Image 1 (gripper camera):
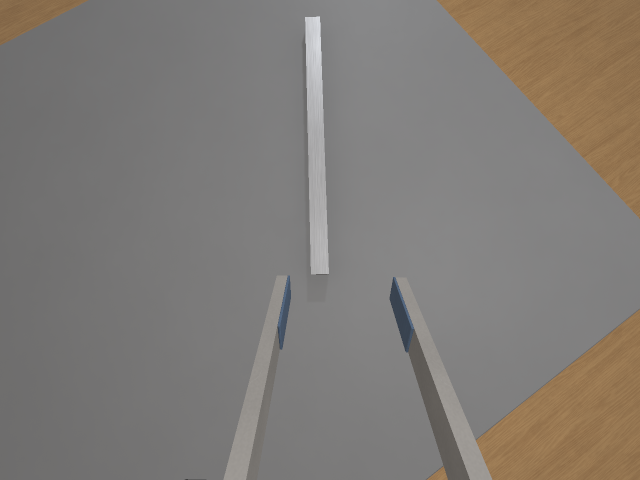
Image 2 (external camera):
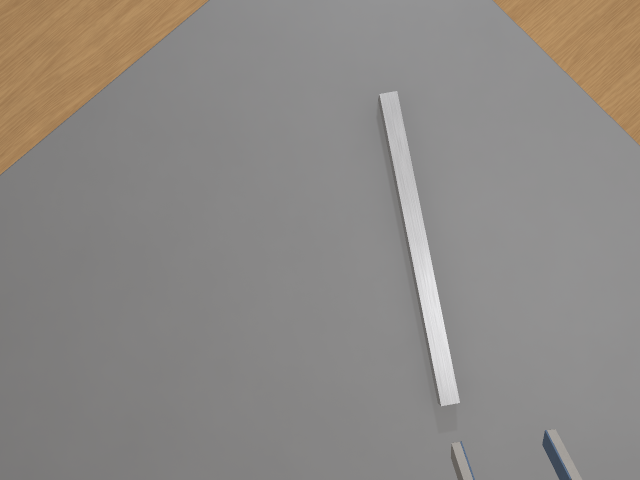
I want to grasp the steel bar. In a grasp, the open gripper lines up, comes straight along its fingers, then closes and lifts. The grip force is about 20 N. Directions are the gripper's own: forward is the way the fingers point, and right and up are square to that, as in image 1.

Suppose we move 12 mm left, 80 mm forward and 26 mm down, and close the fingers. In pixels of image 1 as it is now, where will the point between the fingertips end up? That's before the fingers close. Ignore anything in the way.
[320, 251]

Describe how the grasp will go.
The fingers miss it, and close on air.
